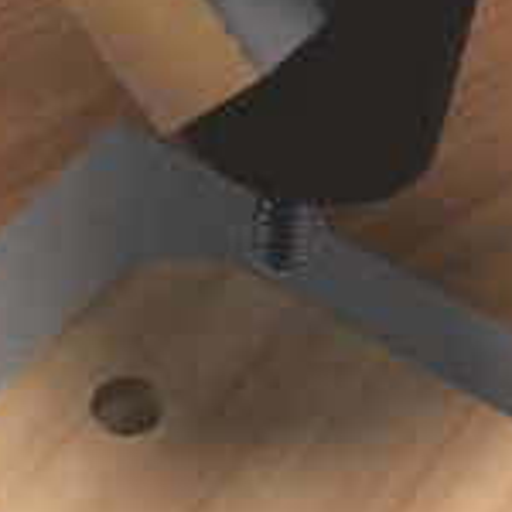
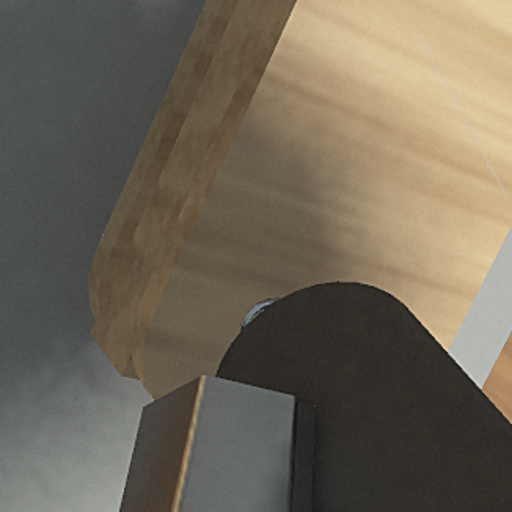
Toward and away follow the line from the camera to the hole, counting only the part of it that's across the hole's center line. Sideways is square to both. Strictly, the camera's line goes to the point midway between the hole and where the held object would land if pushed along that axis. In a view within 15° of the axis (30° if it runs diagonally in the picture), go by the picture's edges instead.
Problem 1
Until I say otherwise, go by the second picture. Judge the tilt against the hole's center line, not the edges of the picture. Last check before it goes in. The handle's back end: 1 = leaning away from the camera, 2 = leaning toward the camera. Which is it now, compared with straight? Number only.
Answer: 2
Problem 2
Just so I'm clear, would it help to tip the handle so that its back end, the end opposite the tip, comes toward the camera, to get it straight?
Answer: No
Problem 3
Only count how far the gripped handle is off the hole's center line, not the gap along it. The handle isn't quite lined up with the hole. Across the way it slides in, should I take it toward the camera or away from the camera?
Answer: away
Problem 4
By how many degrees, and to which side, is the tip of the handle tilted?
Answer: 3° to the right
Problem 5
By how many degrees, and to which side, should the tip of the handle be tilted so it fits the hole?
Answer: 3° to the left
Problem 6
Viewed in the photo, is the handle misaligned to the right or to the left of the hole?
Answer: Left
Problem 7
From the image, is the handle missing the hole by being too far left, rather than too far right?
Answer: Yes
